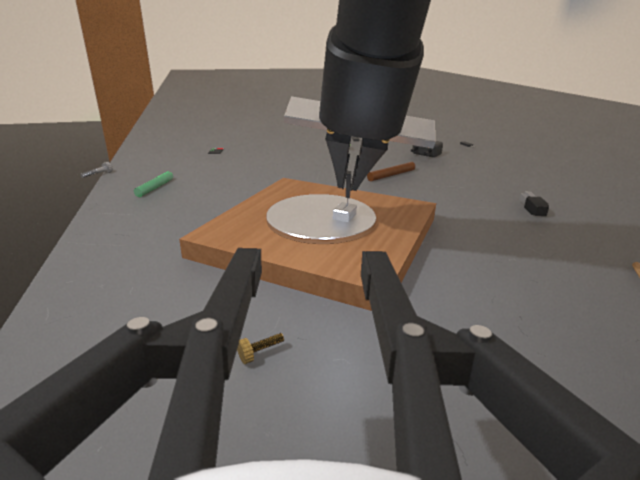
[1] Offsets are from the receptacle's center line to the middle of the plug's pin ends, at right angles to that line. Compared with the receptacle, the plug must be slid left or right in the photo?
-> Left
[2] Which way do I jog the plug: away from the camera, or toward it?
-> toward
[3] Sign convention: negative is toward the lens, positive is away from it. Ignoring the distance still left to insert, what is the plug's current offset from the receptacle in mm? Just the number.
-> 5.2
